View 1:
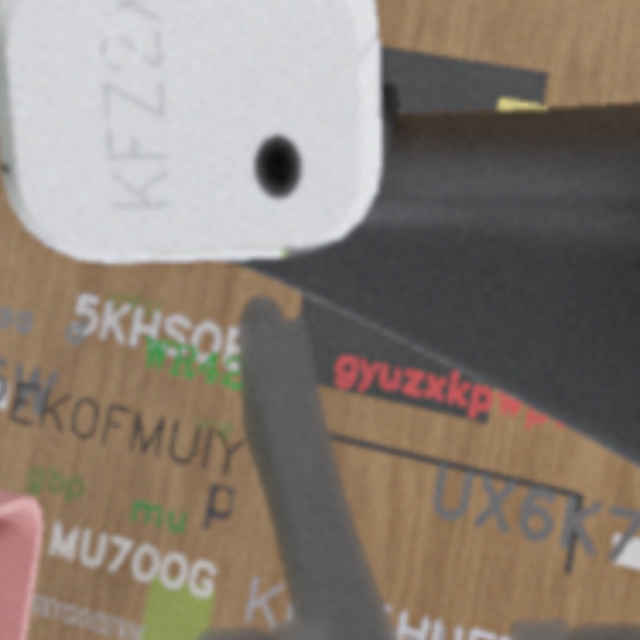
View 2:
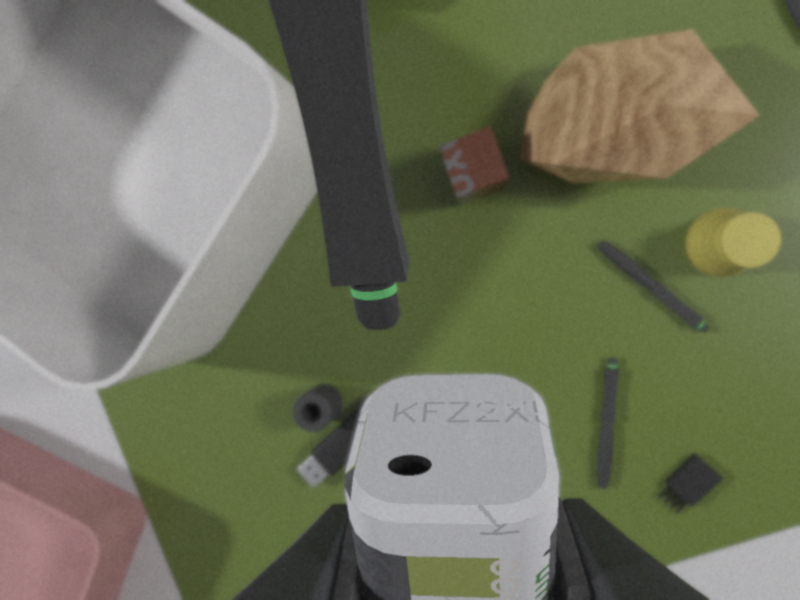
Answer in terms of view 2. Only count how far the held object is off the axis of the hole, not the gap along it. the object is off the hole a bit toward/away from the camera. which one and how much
away, 1.2 mm
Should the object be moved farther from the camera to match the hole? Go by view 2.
No
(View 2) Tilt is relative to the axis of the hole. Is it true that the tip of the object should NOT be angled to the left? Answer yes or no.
no
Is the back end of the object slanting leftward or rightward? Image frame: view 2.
It slants leftward.
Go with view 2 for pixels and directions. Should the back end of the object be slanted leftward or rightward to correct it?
It should be slanted rightward.
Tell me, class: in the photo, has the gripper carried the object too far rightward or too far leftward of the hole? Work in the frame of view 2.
It has carried it too far leftward.
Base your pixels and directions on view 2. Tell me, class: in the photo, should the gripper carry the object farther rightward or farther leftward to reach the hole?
It should carry it farther rightward.
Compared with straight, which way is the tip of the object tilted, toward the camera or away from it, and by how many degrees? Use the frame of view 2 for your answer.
Away from the camera, 8°
